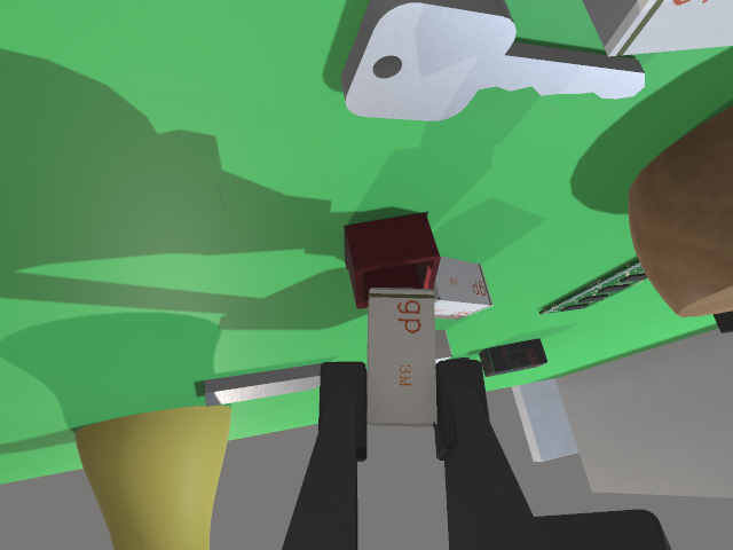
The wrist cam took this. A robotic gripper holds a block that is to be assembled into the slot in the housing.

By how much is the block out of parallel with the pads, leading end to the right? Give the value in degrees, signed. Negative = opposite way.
1.9
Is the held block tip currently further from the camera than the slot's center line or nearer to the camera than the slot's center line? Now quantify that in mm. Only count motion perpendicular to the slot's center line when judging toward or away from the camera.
0.0 mm
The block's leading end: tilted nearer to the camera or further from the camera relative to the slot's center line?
Nearer
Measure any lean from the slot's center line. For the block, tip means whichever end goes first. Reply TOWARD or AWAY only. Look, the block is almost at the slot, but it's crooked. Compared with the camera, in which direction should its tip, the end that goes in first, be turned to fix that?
AWAY
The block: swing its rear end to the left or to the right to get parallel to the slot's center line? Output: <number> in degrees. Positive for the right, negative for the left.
14.6
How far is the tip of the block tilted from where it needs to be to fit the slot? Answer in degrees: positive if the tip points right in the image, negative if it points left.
+14.6°
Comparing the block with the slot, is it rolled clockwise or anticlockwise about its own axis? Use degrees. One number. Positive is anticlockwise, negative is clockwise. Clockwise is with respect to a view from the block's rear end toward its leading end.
0.0
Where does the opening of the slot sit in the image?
(396, 284)
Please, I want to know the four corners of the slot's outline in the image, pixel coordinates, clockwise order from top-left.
(365, 273), (430, 262), (423, 293), (365, 304)
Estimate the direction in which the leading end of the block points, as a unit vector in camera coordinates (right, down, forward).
[0.02, -0.96, 0.29]
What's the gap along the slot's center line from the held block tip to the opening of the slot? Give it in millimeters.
3.1 mm
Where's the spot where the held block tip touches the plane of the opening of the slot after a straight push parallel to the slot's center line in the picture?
(396, 284)
